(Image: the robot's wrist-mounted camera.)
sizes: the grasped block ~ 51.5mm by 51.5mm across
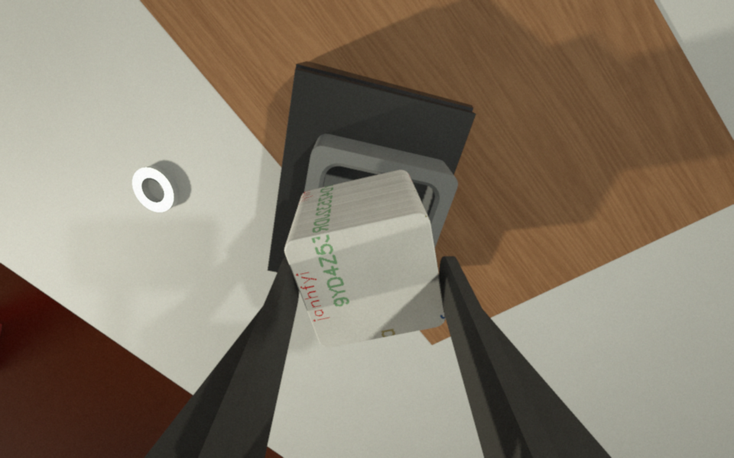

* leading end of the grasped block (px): (365, 228)
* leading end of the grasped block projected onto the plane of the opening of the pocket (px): (364, 219)
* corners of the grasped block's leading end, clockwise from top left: (298, 192), (408, 167), (424, 261), (328, 281)
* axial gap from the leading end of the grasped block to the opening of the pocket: 10.7 mm
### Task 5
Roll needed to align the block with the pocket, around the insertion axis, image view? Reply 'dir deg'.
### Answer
cw 26
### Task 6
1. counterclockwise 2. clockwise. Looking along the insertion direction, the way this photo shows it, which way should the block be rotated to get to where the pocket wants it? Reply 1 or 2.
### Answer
2
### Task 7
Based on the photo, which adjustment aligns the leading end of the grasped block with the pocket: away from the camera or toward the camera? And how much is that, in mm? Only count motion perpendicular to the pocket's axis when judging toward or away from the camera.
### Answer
away, 4.9 mm
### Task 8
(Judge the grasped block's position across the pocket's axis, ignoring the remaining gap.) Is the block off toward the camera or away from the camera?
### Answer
toward the camera
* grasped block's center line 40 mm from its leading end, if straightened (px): (366, 275)
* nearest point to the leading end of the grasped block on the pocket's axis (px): (370, 237)
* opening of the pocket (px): (370, 227)
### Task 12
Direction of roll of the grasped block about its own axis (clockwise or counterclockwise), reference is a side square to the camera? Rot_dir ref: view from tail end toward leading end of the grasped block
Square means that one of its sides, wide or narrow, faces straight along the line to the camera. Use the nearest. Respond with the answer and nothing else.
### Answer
counterclockwise
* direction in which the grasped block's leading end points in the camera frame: [-0.03, -0.45, 0.89]
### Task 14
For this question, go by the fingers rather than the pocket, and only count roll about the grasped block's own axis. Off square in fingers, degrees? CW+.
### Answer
-12°
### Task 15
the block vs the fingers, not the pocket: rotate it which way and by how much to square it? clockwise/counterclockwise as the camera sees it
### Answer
clockwise, 12°
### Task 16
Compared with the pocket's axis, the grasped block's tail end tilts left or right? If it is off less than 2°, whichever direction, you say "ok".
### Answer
ok
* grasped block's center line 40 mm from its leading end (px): (368, 275)
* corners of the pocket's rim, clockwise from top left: (326, 164), (439, 189), (407, 281), (307, 262)
